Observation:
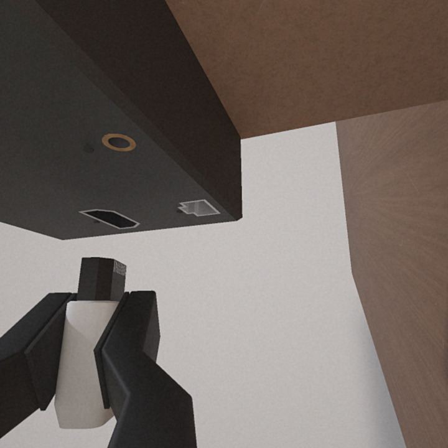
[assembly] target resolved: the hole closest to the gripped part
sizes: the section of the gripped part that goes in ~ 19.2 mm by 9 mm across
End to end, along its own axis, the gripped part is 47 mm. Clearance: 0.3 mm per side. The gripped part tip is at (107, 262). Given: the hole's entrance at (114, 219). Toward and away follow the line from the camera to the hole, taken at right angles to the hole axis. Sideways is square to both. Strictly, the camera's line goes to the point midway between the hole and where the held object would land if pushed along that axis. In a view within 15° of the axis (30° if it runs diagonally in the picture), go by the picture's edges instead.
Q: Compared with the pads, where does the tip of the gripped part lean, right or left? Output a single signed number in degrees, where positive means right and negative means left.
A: 1
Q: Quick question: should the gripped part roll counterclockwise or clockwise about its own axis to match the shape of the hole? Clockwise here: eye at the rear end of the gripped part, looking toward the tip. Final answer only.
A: Counterclockwise
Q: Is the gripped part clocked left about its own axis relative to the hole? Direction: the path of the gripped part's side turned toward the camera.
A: No
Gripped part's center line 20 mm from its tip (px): (101, 324)
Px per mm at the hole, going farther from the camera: 0.8
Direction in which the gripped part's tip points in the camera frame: [-0.01, -0.96, 0.29]
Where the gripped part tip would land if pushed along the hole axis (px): (111, 219)
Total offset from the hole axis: 1 mm
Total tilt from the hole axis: 1°
